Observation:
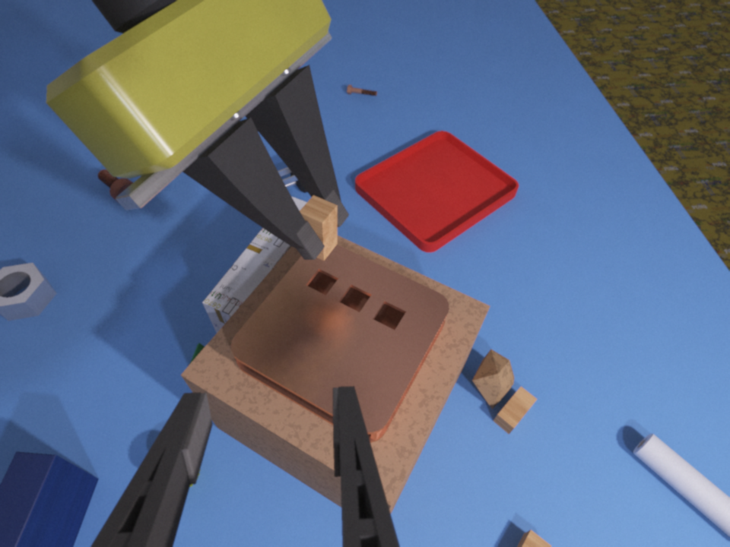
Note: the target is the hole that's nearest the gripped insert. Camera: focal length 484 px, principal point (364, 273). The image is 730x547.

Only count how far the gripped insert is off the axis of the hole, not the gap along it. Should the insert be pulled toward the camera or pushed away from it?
pulled
